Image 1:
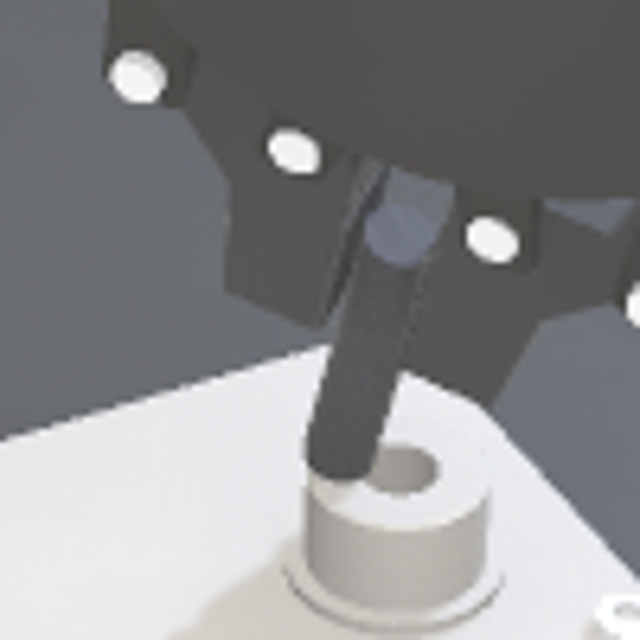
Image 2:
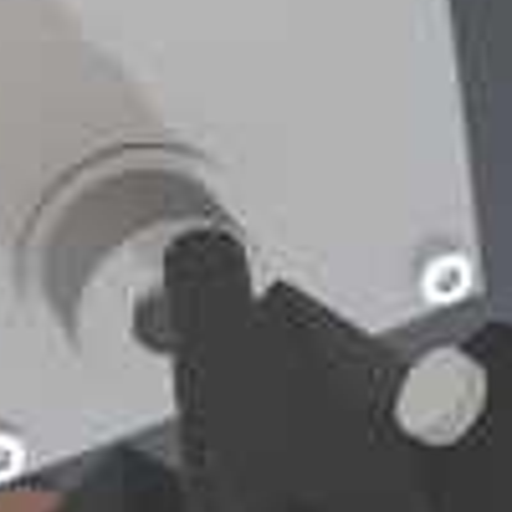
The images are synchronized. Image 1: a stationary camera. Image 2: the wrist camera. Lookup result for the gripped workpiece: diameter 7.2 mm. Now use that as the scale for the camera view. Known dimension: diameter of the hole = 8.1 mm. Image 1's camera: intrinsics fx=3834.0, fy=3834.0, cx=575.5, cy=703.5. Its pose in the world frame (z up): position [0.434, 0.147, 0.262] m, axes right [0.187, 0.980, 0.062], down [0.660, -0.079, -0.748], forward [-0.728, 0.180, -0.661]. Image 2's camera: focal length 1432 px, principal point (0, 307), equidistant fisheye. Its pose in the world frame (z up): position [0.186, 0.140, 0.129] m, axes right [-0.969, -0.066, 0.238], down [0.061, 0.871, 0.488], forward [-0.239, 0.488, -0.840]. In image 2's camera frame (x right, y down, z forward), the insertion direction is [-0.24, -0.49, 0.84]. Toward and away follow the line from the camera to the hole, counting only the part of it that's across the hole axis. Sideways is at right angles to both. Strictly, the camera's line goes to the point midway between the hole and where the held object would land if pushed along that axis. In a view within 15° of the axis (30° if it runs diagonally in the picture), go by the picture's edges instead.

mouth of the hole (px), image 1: (398, 469)
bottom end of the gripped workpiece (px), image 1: (338, 453)
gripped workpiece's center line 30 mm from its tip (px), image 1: (396, 256)
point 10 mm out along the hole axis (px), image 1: (401, 387)
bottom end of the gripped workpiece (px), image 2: (205, 262)
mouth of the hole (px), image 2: (176, 314)
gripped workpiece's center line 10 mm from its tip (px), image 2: (214, 334)
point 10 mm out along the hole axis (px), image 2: (217, 375)
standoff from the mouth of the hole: 1 mm
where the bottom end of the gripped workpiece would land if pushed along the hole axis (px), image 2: (199, 254)
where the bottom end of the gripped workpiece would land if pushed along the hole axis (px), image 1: (338, 464)

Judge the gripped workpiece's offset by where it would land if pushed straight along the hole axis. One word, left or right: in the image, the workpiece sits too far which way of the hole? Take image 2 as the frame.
right

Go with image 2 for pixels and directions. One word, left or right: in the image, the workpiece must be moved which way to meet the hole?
left

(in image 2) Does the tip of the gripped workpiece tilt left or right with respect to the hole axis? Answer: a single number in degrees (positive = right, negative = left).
+16

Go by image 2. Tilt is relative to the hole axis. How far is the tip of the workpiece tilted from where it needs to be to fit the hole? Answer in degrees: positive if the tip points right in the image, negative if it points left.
+16°

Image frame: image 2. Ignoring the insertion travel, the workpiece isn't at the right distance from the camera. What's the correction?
Move it farther from the camera.

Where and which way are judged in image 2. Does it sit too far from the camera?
No.

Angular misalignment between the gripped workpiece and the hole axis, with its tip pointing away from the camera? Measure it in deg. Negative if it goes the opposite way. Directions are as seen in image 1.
+14

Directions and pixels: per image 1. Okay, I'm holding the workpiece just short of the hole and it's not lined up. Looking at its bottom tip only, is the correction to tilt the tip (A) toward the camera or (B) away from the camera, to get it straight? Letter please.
A

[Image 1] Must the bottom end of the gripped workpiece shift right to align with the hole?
yes

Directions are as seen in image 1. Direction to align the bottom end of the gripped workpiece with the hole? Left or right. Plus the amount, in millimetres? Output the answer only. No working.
right, 6 mm
